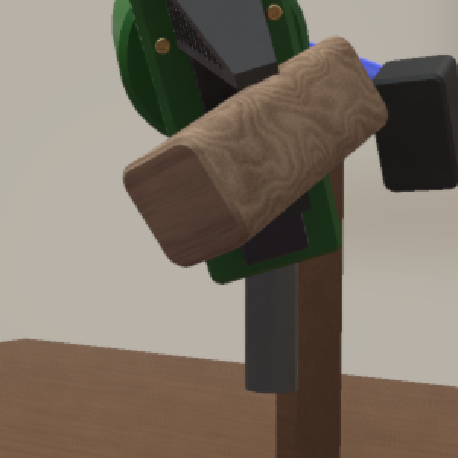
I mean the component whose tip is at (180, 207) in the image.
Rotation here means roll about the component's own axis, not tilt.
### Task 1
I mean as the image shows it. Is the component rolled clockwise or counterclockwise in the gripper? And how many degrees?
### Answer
counterclockwise, 20°
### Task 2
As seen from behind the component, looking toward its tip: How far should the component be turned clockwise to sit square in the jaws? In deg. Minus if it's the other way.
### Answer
-20
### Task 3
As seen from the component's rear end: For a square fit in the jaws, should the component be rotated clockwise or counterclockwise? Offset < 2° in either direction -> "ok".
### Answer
counterclockwise
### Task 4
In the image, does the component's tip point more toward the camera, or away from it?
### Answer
toward
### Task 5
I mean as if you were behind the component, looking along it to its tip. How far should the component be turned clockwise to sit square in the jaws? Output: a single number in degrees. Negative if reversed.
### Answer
-20
